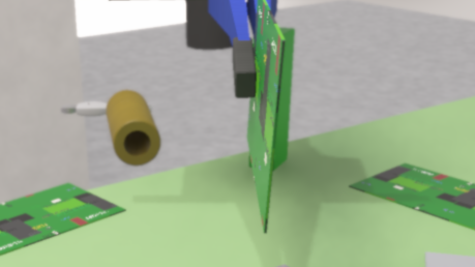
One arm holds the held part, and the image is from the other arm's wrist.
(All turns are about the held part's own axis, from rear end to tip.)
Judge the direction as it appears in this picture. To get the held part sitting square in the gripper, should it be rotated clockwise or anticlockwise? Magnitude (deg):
anticlockwise, 3 degrees
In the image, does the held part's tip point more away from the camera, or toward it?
toward
